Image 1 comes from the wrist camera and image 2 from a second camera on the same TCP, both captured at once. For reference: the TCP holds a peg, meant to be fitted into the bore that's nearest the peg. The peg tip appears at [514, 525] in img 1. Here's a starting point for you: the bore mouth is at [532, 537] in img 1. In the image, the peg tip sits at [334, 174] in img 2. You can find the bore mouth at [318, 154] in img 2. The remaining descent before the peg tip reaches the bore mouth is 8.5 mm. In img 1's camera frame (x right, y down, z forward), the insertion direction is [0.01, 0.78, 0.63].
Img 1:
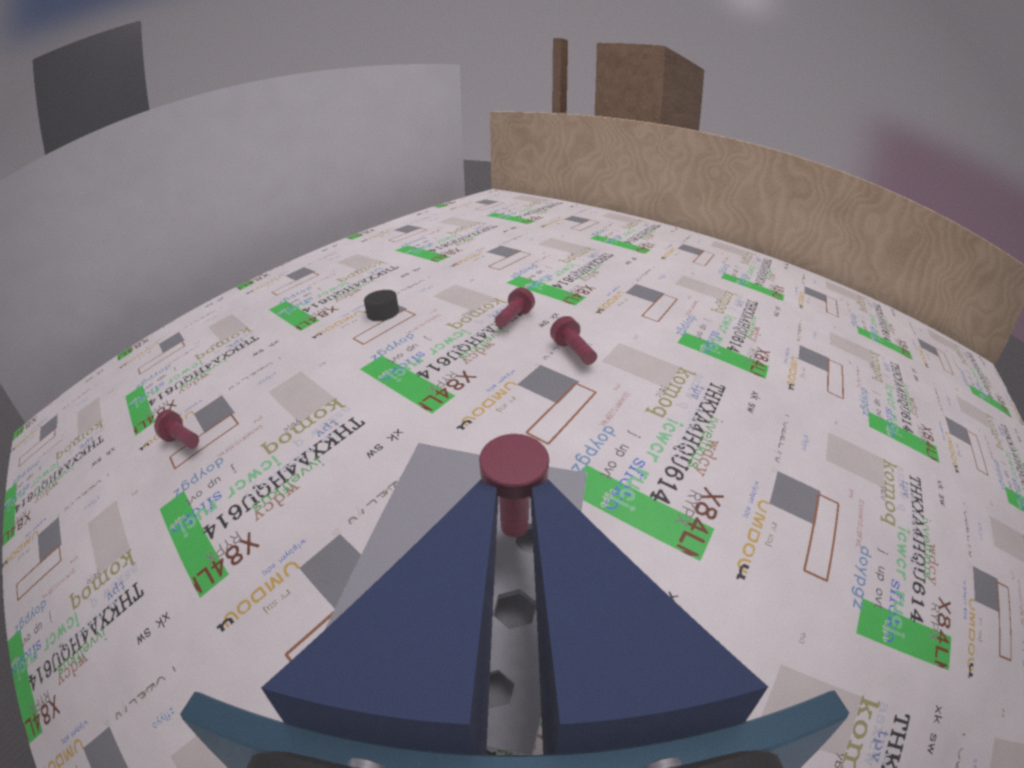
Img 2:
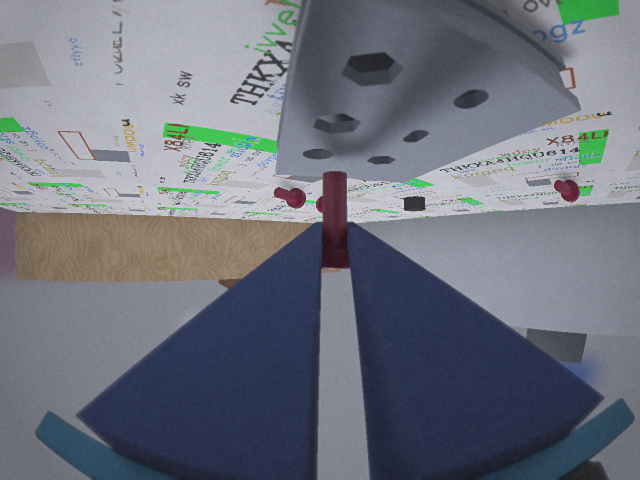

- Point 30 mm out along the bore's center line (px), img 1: [535, 491]
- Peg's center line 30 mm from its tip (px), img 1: [514, 474]
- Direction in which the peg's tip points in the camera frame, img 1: [0.01, 0.78, 0.63]
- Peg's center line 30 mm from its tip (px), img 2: [334, 247]
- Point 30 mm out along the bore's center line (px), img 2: [317, 226]
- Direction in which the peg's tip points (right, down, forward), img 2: [0.00, -1.00, 0.03]
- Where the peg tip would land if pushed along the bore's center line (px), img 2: [334, 154]
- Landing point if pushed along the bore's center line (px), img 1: [514, 537]

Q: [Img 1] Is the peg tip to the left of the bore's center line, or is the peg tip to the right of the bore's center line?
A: Left

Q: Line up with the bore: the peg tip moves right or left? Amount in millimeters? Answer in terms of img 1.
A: Right, 7 mm

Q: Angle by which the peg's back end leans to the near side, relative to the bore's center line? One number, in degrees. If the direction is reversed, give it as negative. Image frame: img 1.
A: 0

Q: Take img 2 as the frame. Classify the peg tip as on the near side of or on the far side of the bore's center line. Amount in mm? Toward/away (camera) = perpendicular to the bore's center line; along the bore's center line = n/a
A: 0 mm

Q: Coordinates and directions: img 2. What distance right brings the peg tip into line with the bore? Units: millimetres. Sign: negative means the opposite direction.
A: -7

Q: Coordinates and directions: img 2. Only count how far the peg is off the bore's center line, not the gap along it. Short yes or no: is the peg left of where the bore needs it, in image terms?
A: No
